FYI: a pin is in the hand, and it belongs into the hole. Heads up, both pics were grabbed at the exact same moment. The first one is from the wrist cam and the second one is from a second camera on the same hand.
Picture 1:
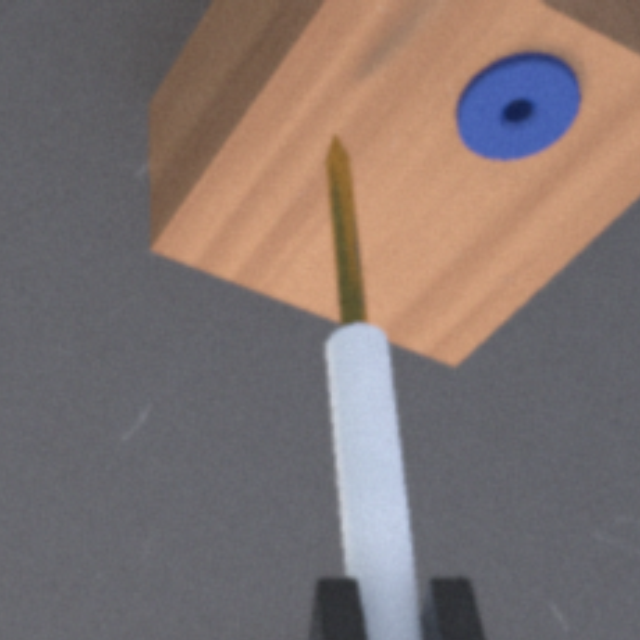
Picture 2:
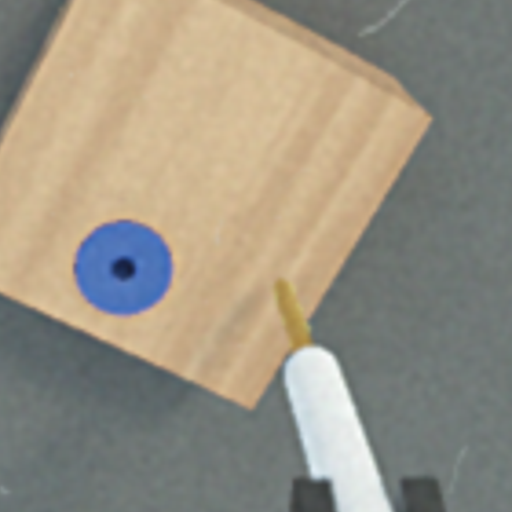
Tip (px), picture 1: (335, 134)
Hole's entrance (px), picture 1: (518, 114)
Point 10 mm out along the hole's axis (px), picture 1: (528, 161)
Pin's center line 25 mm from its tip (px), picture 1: (347, 259)
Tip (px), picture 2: (279, 278)
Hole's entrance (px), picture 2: (123, 271)
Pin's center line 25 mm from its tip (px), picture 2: (297, 332)
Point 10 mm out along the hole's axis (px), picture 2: (124, 290)
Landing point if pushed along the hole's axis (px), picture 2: (276, 270)
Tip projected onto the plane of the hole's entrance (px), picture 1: (333, 116)
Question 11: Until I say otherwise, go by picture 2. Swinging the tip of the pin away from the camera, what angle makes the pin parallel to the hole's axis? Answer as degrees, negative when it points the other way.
0
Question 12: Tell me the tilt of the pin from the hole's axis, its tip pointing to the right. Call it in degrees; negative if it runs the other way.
0
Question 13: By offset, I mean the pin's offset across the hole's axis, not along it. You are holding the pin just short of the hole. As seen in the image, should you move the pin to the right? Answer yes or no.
No
